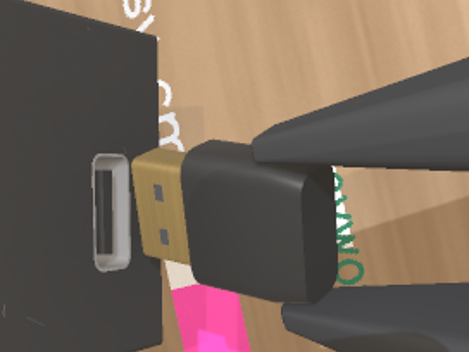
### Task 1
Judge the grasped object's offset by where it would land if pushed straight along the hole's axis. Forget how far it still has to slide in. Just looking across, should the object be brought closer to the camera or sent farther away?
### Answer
closer
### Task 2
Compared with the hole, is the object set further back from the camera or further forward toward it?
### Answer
Further back
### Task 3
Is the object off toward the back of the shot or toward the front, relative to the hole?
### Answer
Toward the back
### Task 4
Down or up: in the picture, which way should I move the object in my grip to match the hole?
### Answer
down
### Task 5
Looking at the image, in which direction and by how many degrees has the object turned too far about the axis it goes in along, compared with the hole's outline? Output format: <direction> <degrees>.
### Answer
counterclockwise 20
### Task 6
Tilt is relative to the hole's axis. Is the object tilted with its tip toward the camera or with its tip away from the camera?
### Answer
It's tilted 4° with its tip away from the camera.
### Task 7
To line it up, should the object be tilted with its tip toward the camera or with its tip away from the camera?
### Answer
Tilt it 4° with its tip toward the camera.
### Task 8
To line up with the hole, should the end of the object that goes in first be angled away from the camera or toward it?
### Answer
toward
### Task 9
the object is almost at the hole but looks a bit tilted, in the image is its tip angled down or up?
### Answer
its tip is angled up.
